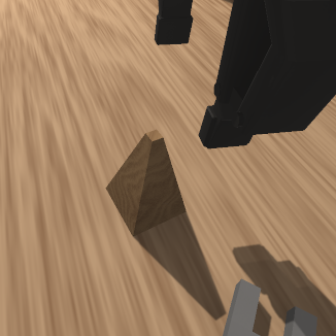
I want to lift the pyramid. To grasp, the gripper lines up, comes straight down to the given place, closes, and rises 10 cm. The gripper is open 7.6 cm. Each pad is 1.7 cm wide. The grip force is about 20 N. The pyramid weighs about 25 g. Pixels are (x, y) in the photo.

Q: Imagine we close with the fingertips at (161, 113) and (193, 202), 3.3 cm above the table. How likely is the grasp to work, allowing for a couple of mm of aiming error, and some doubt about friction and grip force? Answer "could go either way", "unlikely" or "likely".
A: unlikely
